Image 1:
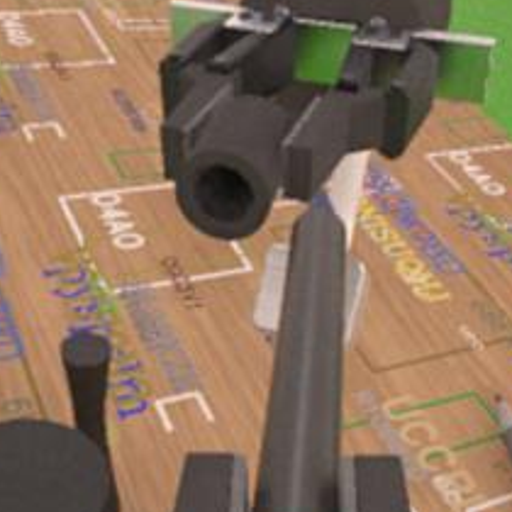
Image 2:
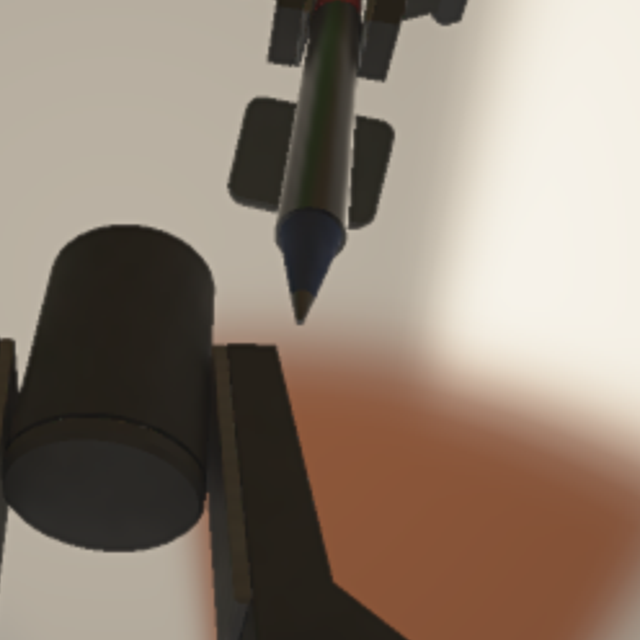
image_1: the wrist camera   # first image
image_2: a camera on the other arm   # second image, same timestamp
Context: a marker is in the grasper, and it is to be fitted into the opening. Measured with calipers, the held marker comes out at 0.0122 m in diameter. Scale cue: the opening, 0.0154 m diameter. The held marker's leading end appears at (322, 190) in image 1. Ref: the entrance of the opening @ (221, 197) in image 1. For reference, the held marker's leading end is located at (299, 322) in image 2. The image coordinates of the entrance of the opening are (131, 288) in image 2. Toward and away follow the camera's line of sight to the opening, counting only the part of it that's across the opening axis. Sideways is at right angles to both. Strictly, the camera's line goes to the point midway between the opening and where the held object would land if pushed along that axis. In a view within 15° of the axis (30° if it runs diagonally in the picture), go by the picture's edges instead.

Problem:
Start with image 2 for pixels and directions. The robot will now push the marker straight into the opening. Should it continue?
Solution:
No. Tilt the marker's rear end 7° left and 3° toward the camera, pivoting on its leading end. Shift the marker 25.1 mm left and 7.9 mm toward the camera. Then push it straight in.
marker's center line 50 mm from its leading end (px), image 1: (313, 300)
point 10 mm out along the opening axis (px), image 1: (211, 216)
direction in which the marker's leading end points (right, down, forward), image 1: [0.04, -0.63, 0.78]
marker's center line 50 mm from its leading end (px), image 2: (320, 154)
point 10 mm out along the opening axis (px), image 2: (138, 244)
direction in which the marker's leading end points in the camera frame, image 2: [-0.24, 0.61, -0.75]
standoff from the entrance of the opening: 2.4 mm
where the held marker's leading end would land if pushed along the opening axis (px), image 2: (300, 334)
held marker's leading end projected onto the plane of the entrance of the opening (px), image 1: (324, 186)
